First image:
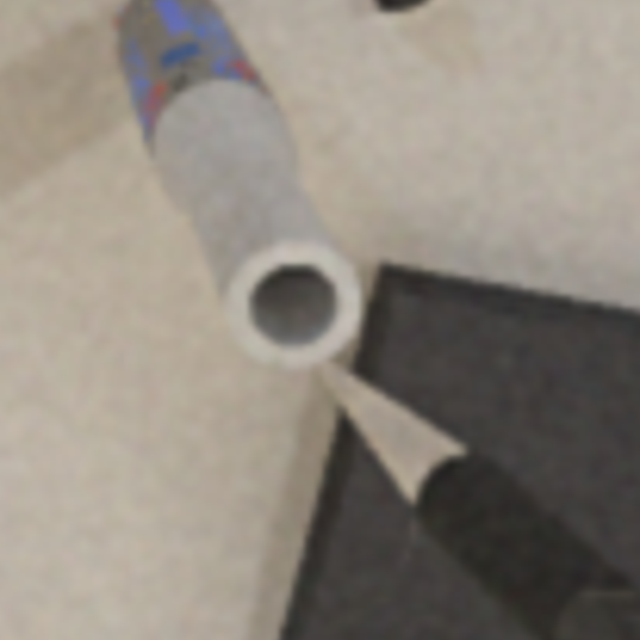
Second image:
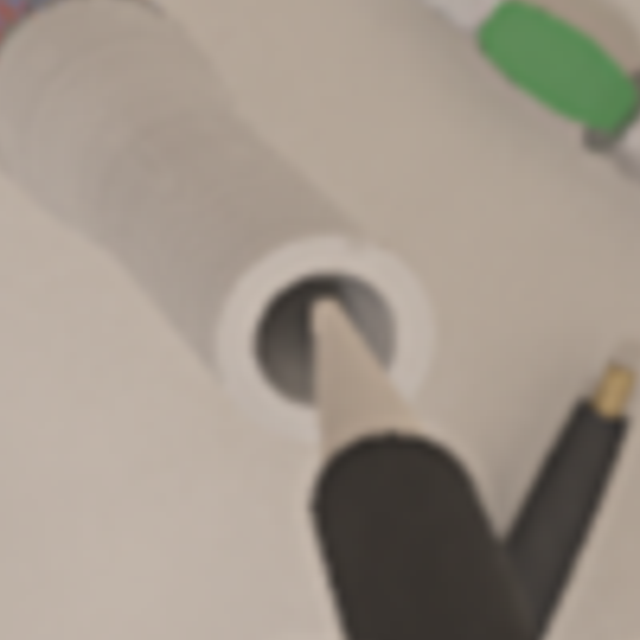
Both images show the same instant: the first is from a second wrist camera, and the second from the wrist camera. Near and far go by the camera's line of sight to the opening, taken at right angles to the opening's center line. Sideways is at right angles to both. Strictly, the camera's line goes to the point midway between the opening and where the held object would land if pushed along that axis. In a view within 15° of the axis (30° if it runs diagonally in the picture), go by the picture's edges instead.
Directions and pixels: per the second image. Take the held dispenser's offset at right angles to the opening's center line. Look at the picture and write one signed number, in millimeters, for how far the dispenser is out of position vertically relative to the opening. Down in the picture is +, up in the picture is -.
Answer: -4.6 mm

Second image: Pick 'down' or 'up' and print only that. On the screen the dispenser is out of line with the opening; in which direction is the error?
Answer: up

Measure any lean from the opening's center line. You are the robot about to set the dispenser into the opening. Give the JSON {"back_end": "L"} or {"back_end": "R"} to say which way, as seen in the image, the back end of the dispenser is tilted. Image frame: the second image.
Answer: {"back_end": "L"}

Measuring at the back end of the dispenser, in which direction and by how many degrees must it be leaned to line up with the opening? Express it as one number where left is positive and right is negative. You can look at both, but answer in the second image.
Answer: -11°

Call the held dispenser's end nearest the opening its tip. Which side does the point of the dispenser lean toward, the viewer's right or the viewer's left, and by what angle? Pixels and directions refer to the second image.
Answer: The viewer's right, 11°

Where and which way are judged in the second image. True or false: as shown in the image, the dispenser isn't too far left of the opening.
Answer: False
